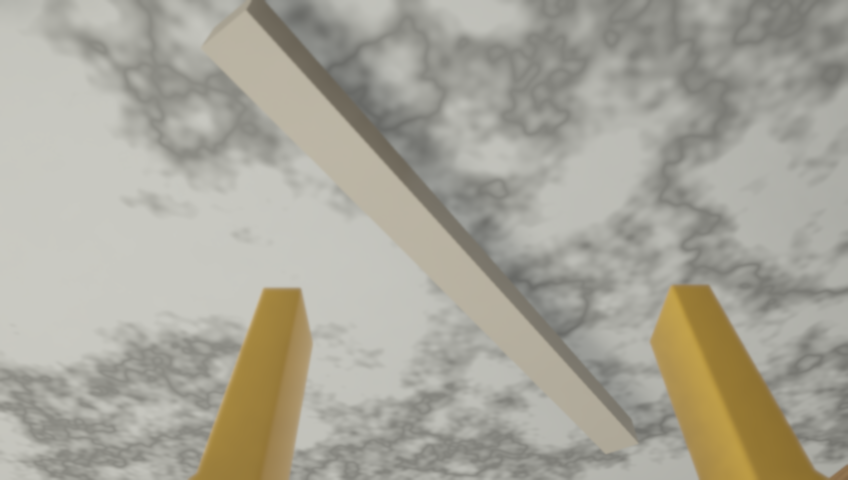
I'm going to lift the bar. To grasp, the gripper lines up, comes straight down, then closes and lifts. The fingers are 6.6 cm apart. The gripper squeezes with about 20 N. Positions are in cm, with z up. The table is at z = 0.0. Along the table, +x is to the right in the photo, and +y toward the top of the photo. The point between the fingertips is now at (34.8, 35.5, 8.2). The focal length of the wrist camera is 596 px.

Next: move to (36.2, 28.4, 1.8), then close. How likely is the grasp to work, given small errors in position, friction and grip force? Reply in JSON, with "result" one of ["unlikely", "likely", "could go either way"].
{"result": "unlikely"}

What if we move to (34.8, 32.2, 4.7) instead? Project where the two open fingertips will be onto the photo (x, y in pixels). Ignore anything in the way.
(342, 300) and (588, 298)

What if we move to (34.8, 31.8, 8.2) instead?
(328, 424) and (616, 423)

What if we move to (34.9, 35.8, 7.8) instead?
(312, 293) and (662, 290)

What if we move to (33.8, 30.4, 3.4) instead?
(317, 307) and (534, 306)

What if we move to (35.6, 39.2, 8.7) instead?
(321, 168) and (794, 164)

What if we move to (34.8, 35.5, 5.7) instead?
(324, 232) and (626, 230)
